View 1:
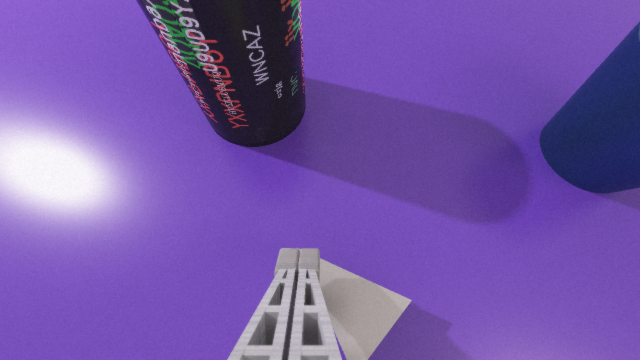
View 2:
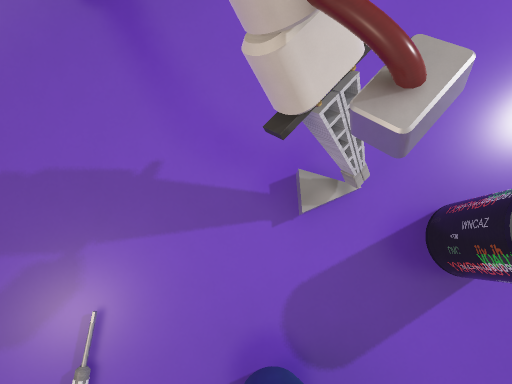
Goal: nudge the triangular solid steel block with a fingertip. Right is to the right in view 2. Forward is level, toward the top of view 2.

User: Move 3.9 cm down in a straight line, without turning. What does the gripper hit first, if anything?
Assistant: The triangular solid steel block
